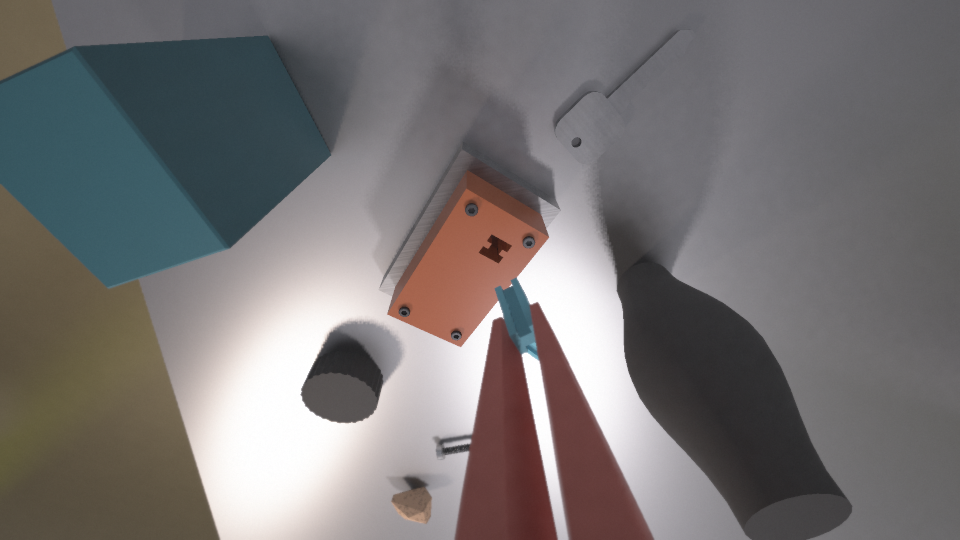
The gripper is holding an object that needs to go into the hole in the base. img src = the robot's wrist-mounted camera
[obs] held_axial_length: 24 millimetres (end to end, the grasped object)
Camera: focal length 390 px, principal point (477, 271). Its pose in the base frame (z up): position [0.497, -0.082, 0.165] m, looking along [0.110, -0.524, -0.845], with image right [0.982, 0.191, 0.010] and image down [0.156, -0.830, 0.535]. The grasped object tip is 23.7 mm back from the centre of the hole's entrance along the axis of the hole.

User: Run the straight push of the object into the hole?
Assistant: Not yet. Tilt the object's tail end 7° to the left, pivoting on its tip. Roll it 31° anticlockwise, as seen from its tail end. Move the object 3.6 mm to the left and 3.2 mm toward the viewer. Then guide it straight in.

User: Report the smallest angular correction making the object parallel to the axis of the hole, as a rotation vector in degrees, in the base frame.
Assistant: [4, -6, 0]

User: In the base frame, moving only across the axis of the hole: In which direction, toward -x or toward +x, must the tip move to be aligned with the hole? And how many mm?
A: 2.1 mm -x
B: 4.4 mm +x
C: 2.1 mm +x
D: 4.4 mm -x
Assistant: D

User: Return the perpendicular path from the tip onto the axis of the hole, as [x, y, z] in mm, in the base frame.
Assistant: [-4.4, 1.9, 0.0]

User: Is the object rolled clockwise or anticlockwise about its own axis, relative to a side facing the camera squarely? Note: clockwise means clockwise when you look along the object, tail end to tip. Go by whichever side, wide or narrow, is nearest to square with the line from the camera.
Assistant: anticlockwise

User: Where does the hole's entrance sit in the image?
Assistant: (495, 249)

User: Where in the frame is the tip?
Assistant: (510, 291)

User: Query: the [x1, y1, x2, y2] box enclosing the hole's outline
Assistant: [479, 235, 510, 262]

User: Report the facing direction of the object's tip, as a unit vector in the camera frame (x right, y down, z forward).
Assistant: [-0.13, -0.49, 0.86]

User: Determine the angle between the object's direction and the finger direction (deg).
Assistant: 7

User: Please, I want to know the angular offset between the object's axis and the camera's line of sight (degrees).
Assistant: 35

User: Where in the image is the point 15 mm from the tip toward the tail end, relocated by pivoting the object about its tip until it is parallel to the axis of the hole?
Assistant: (514, 321)

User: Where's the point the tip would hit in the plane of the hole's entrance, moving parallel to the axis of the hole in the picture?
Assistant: (505, 255)
